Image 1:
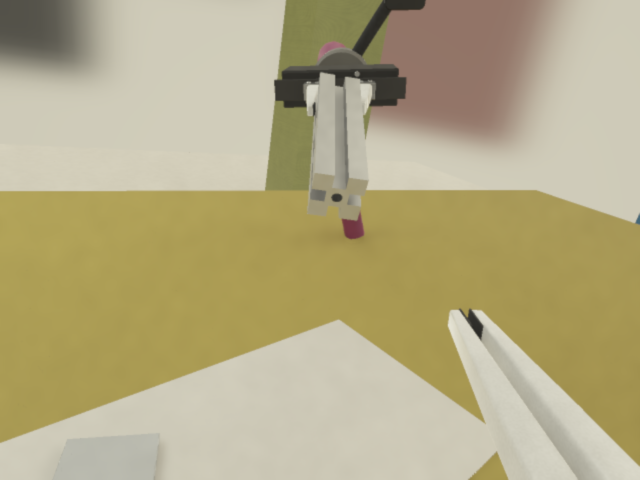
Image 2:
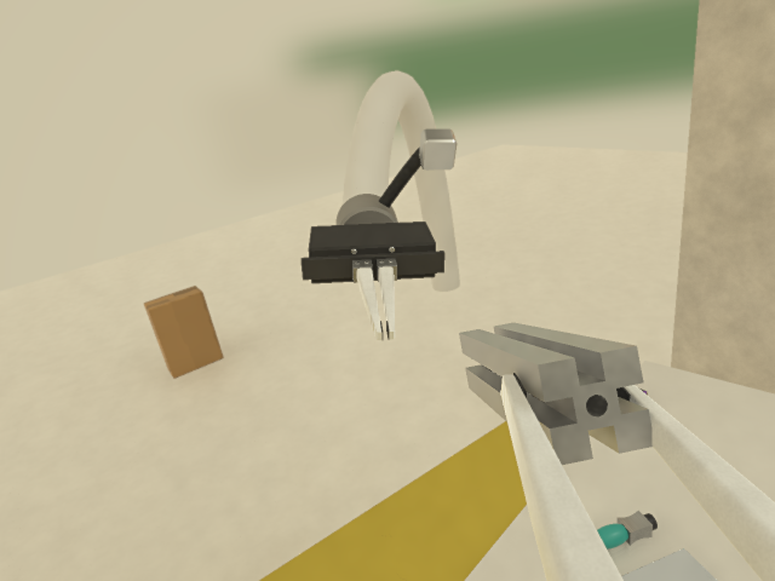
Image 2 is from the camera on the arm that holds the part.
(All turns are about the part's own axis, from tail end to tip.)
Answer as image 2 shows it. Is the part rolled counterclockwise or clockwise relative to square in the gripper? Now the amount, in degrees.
counterclockwise, 11.4°
